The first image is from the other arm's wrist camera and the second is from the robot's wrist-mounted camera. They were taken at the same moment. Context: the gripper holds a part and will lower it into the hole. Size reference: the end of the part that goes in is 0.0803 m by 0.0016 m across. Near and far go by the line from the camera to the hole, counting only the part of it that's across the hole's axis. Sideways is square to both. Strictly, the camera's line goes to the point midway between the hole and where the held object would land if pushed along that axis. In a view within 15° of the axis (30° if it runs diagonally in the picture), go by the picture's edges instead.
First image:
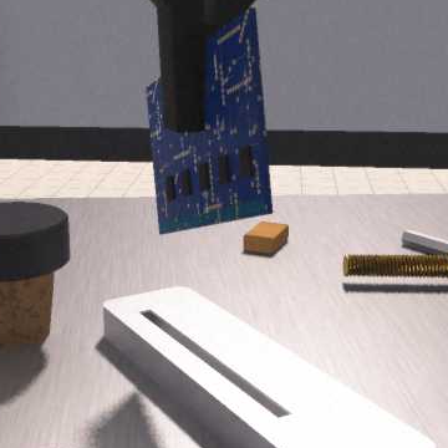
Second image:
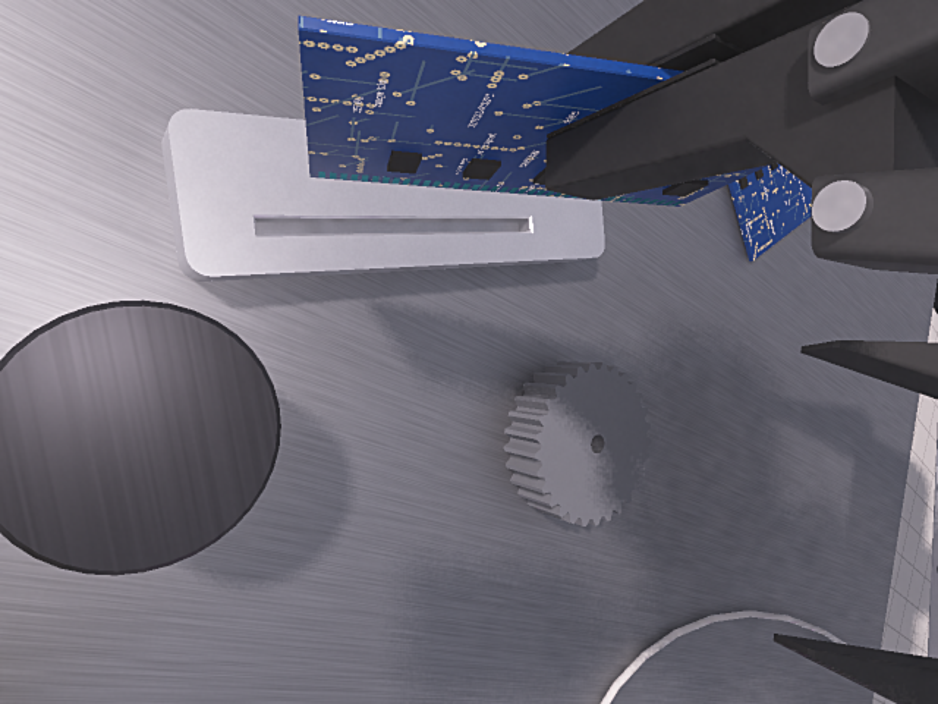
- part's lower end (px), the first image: [206, 225]
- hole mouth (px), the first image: [205, 356]
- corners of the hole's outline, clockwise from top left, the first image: [140, 312], [149, 310], [290, 413], [278, 416]
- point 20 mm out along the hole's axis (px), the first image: [206, 296]
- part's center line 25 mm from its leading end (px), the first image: [199, 140]
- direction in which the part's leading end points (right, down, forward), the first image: [0.09, 0.99, 0.05]
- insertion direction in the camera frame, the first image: [0.02, 0.92, 0.38]
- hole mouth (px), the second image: [413, 225]
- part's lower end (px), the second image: [509, 189]
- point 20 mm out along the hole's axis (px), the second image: [453, 210]
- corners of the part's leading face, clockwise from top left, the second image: [319, 170], [671, 199], [671, 206], [319, 178]
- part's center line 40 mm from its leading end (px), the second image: [596, 104]
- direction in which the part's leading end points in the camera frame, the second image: [-0.24, 0.03, 0.97]
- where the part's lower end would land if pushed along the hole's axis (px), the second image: [413, 225]
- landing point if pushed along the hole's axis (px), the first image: [204, 355]
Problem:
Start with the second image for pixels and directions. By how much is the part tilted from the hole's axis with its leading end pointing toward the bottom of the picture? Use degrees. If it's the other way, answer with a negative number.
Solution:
+10
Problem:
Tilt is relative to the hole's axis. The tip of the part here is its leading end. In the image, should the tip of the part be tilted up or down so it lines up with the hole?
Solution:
up
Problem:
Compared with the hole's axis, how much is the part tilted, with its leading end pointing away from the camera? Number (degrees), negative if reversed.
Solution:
+17
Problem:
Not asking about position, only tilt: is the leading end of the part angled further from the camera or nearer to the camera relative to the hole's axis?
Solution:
further
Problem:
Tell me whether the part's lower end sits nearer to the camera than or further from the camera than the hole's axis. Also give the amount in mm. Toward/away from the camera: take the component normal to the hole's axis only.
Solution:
nearer, 0.3 mm
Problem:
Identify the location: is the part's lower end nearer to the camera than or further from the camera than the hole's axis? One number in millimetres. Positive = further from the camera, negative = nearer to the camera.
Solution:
-0.3
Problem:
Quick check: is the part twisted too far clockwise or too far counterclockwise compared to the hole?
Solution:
clockwise
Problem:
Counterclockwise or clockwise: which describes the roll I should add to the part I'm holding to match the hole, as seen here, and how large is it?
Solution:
Counterclockwise, 8°.
